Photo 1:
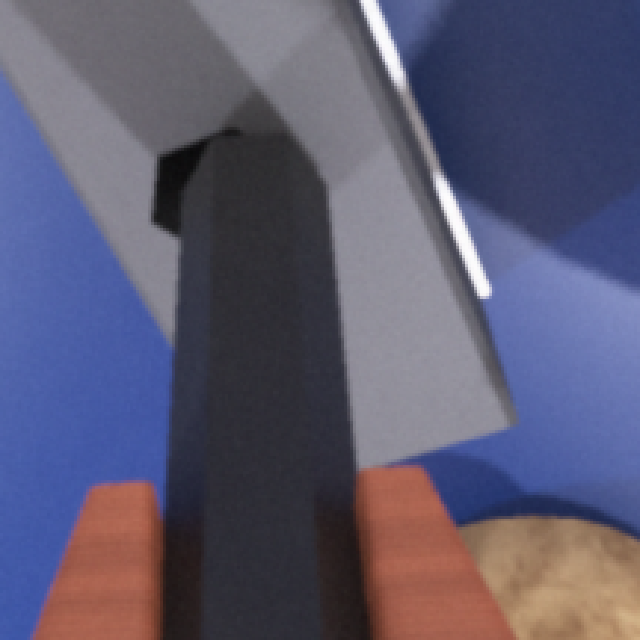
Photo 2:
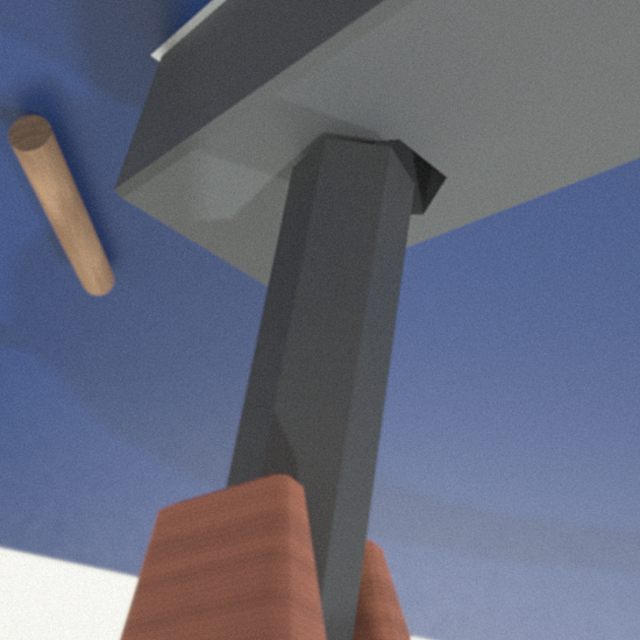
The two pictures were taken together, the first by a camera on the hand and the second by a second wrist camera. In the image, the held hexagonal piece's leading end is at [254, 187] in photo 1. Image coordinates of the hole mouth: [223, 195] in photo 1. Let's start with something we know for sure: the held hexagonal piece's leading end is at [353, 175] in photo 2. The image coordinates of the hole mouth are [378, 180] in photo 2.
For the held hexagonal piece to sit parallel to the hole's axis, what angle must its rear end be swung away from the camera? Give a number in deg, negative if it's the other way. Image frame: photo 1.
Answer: -1
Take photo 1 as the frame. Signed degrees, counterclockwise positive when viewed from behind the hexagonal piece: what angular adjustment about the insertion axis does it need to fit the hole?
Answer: +20
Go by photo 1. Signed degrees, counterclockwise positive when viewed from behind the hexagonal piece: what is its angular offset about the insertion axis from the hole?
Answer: -20
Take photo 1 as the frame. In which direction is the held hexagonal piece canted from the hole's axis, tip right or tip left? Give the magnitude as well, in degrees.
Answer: right, 2°
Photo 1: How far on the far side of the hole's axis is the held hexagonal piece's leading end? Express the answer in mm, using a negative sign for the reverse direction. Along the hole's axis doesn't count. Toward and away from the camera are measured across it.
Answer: -1.7
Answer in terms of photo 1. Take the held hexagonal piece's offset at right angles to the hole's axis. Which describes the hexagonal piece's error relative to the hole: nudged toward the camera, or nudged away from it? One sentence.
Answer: It's nudged toward the camera.
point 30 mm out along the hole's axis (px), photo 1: [231, 396]
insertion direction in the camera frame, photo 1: [0.00, -0.60, 0.80]
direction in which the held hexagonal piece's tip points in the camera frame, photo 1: [0.03, -0.62, 0.79]
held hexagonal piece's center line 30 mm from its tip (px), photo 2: [313, 404]
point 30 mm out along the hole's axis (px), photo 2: [333, 402]
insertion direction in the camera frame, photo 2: [0.23, -0.88, 0.41]
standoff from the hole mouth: 1.4 mm
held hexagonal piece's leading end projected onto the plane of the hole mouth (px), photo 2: [355, 166]
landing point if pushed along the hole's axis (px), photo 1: [253, 180]
